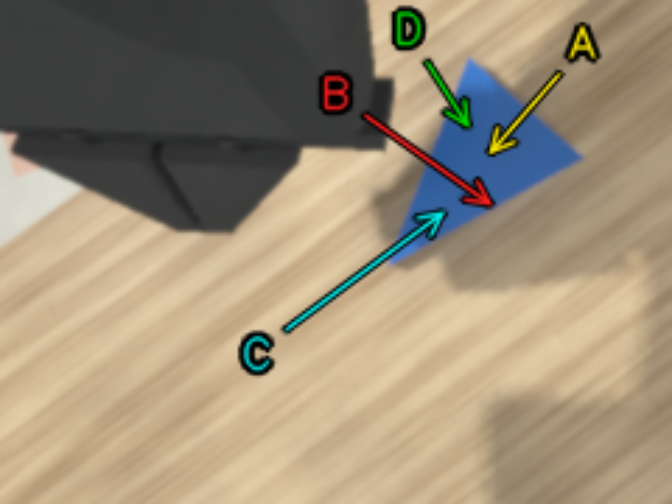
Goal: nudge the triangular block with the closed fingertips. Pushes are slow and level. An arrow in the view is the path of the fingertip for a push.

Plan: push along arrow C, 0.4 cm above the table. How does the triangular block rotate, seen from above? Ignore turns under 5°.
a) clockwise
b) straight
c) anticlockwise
c

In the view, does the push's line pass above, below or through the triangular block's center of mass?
Below it

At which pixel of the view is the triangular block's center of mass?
[480, 160]

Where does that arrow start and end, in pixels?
From [286, 329] to [442, 213]
